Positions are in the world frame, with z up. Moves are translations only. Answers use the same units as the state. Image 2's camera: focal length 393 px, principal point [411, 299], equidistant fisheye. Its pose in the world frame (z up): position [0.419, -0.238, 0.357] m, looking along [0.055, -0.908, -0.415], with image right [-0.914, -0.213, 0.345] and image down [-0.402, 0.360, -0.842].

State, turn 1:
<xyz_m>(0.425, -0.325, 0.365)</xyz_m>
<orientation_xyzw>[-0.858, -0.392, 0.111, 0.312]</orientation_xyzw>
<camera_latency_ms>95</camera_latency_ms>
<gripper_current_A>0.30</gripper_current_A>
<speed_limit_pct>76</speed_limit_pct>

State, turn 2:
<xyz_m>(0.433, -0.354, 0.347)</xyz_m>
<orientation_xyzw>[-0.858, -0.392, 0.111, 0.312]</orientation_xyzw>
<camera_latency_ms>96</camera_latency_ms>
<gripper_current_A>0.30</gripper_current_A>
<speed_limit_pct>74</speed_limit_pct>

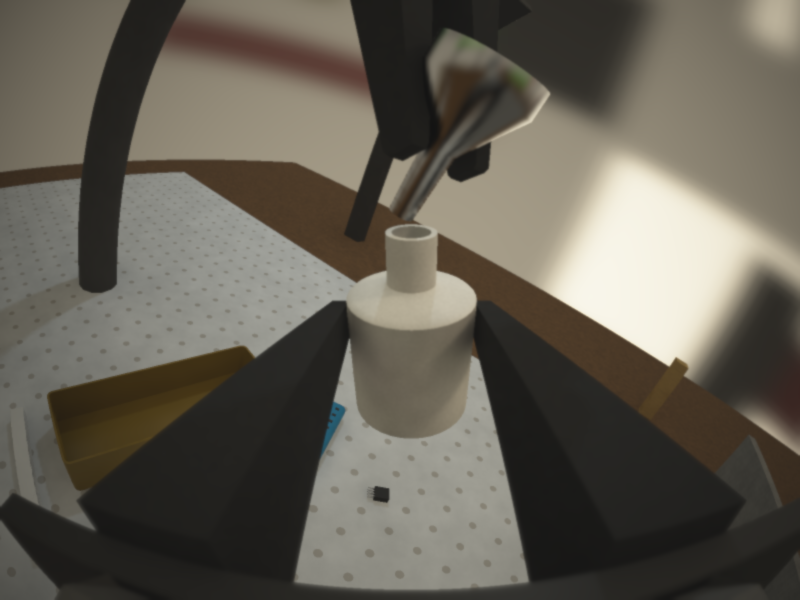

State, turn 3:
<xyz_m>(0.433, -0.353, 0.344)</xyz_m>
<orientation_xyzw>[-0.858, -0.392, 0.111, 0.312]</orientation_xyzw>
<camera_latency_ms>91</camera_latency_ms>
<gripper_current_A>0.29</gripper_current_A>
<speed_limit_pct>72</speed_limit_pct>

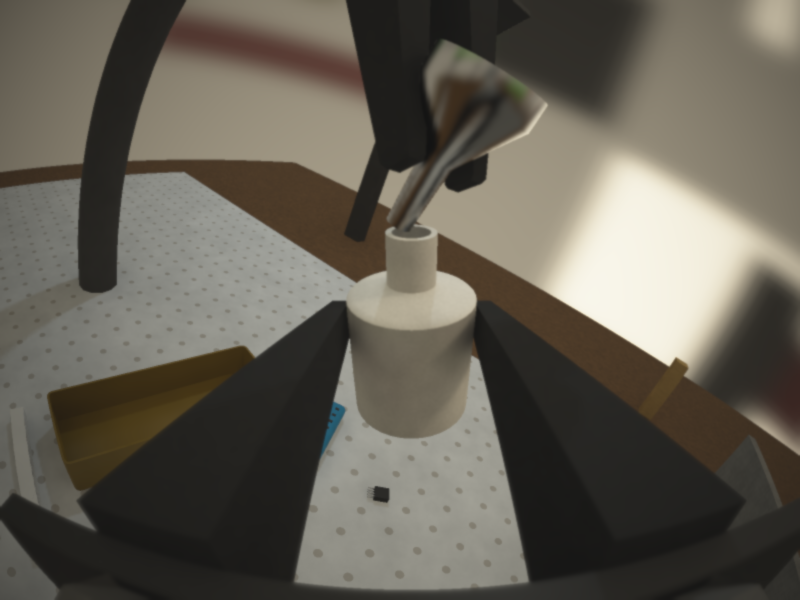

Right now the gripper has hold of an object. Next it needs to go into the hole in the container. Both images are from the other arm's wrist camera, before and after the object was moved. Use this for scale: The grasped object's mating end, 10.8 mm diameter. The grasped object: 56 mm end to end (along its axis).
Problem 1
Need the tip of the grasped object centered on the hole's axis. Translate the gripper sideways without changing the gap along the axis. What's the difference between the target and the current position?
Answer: (-0.004, 0.000, 0.001)
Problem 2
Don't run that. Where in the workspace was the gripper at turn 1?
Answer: (0.425, -0.325, 0.365)
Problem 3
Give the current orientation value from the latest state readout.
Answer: [-0.858, -0.392, 0.111, 0.312]
